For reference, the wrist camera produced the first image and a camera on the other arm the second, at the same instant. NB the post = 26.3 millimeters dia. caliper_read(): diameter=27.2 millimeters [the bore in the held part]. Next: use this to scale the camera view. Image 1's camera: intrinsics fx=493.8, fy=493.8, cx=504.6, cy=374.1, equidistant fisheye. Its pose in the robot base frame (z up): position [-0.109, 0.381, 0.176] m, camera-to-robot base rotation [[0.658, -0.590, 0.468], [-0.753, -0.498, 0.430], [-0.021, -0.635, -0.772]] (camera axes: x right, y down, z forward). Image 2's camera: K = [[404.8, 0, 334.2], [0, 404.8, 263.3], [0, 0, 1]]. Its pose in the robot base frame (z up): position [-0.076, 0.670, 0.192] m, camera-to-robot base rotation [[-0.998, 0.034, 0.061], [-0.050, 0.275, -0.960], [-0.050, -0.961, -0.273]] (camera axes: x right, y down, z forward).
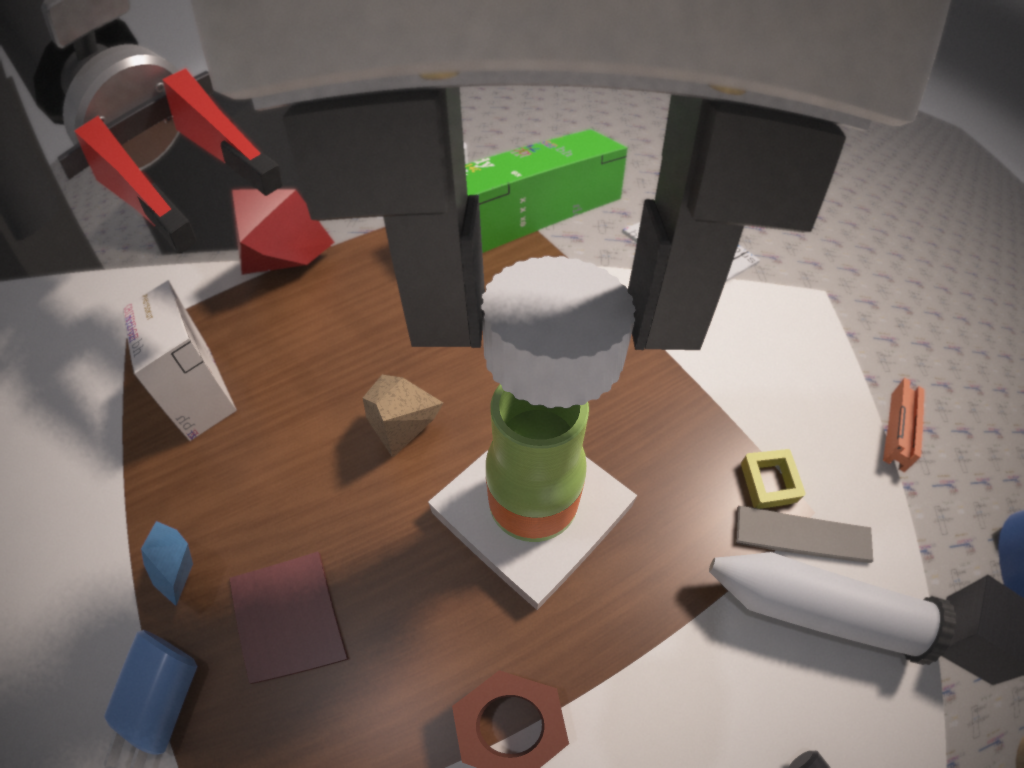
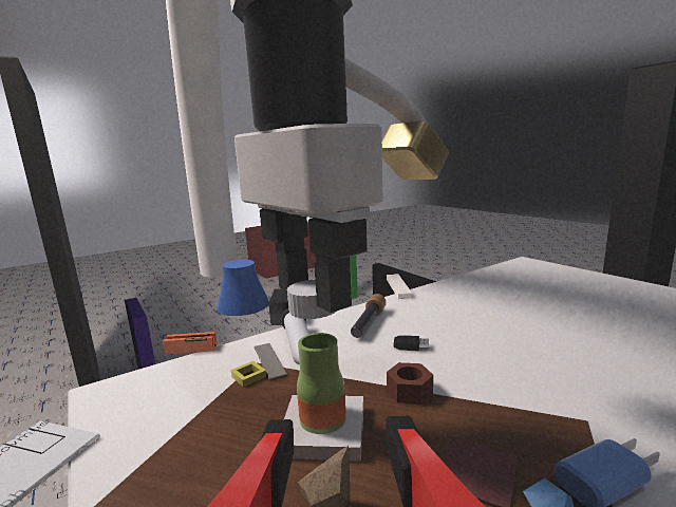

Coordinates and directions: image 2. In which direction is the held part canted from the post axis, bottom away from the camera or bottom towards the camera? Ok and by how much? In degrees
0°

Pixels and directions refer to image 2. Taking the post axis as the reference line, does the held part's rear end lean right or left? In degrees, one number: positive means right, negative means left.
-1

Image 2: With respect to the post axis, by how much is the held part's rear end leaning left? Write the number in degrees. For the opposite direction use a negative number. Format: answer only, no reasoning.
1

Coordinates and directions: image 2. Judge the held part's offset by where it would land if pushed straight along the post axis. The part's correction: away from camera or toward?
Toward the camera.

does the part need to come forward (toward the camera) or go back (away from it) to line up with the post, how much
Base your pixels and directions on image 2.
forward, 3 mm
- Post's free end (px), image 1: [539, 405]
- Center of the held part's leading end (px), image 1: [554, 351]
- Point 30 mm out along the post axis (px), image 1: [544, 324]
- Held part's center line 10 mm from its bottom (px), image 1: [557, 319]
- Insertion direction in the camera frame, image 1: [0.02, 0.64, 0.77]
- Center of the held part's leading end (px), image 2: [314, 309]
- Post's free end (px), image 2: [317, 341]
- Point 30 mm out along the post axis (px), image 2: [314, 298]
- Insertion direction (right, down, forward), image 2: [0.05, 0.96, 0.27]
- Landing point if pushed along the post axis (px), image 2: [316, 339]
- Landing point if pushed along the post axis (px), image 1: [549, 406]

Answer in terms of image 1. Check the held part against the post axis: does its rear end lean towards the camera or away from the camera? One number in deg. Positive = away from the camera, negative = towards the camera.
1
